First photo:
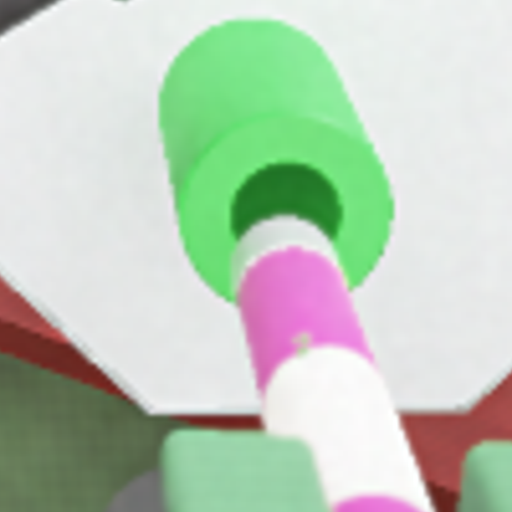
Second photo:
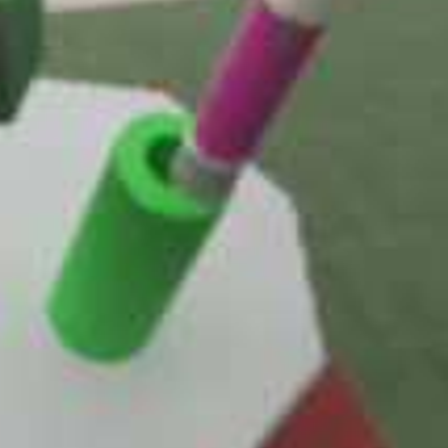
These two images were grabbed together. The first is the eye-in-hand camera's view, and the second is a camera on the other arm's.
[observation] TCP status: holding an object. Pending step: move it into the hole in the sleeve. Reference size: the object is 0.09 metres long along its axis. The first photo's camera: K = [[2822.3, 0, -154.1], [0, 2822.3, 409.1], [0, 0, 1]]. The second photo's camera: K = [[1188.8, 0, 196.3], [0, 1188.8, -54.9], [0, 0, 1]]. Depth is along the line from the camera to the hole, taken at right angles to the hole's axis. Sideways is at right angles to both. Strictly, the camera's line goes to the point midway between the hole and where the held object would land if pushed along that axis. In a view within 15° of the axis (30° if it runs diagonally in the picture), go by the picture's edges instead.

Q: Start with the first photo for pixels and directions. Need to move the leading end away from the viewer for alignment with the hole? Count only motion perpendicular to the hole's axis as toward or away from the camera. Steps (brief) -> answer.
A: The first photo: leading end at (281, 265), hole at (285, 215)
The second photo: leading end at (199, 181), hole at (177, 161)
Let g be the gap along the axis, d the offset away from the first photo's camera, and s the offset to the right in the first photo
s ≈ -1.4 mm
In the first photo it looks 3.5 mm out along the axis: 0.27 g + 0.96 d + 0.01 s = 3.5
In the second photo it looks -0.9 mm out along the axis: 0.65 g + 0.01 d + 0.76 s = -0.9
Solving: g = 0.2 mm, d = 3.6 mm
So: no
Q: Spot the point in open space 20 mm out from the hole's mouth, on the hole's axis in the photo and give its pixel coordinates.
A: (310, 291)
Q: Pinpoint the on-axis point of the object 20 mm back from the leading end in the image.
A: (306, 344)
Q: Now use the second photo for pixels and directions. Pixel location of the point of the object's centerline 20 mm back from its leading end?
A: (255, 78)
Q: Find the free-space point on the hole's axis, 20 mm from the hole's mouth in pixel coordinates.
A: (229, 57)
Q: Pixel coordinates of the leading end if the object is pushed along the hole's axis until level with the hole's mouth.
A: (199, 182)
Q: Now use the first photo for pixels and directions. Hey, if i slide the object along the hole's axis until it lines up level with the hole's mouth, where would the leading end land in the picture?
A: (281, 264)
